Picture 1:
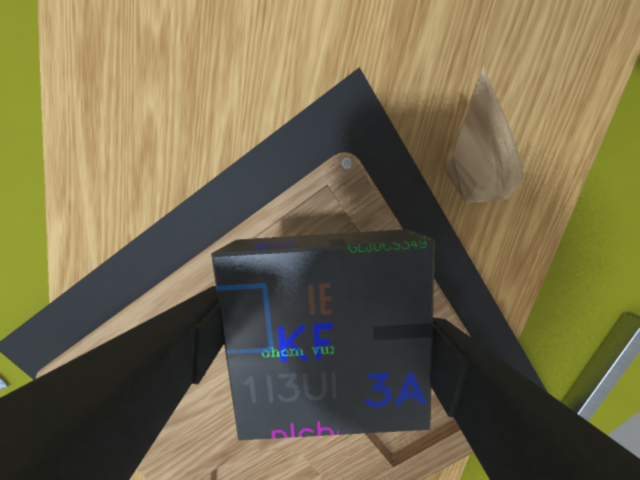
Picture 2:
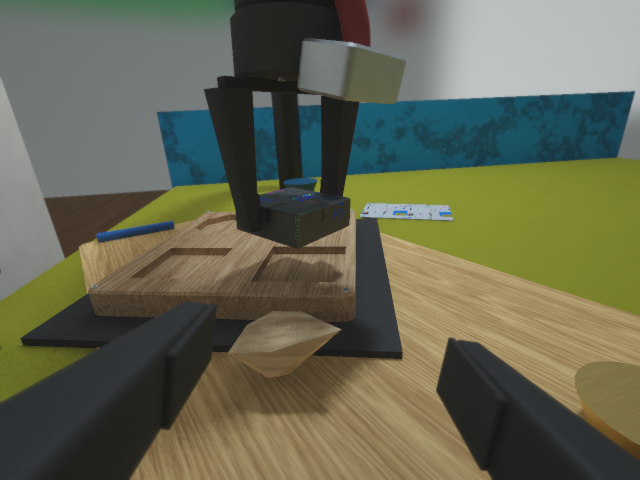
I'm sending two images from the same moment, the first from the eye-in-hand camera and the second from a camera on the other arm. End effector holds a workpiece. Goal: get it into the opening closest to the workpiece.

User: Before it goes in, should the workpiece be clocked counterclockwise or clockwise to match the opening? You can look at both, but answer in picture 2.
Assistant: counterclockwise
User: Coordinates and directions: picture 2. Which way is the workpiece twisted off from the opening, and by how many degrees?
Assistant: Clockwise, 32°
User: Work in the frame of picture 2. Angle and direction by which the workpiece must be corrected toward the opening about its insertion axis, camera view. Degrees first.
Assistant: 32° counterclockwise
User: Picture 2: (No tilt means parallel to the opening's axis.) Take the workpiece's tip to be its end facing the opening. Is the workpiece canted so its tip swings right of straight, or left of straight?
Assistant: Left
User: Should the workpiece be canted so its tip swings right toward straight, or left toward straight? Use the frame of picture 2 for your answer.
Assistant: Right
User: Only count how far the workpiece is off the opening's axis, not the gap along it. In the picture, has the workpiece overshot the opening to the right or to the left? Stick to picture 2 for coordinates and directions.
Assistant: It has overshot to the left.
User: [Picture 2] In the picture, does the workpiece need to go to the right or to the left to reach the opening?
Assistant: It needs to go to the right.
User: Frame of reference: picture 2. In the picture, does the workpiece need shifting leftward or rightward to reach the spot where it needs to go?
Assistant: It needs shifting rightward.
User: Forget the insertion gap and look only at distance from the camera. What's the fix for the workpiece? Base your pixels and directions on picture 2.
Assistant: Move it away from the camera.
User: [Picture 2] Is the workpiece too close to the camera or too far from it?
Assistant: Too close
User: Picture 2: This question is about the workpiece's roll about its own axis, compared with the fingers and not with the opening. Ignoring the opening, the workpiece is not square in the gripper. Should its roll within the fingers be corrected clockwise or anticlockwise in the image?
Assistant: Clockwise
